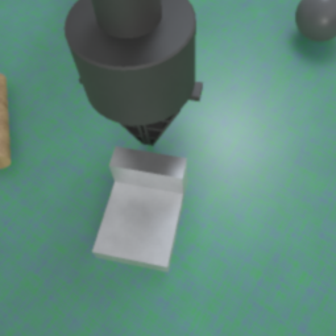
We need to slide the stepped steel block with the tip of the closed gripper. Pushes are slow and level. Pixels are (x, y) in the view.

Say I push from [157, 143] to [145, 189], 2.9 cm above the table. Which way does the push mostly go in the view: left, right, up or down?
down

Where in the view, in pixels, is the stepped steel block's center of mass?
[145, 201]

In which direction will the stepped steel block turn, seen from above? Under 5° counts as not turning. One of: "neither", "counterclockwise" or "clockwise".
neither
